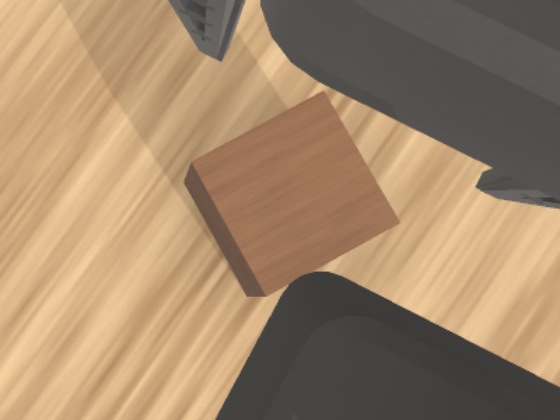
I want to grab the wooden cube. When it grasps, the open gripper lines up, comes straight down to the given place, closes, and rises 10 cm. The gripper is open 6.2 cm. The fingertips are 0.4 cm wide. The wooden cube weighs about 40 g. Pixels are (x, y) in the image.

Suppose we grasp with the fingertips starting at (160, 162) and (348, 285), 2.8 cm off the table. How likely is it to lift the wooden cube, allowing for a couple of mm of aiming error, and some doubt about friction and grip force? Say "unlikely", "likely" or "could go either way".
could go either way
